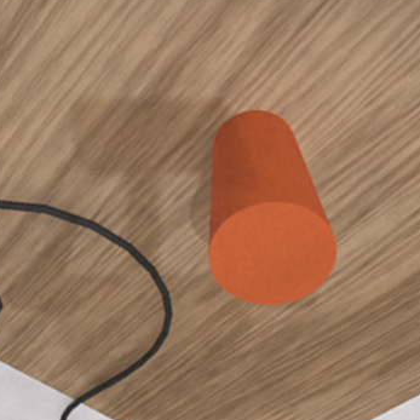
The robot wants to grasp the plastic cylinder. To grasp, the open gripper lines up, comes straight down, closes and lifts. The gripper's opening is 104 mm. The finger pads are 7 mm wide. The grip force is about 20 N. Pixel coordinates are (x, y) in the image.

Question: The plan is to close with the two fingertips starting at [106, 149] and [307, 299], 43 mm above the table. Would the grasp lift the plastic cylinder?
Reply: No
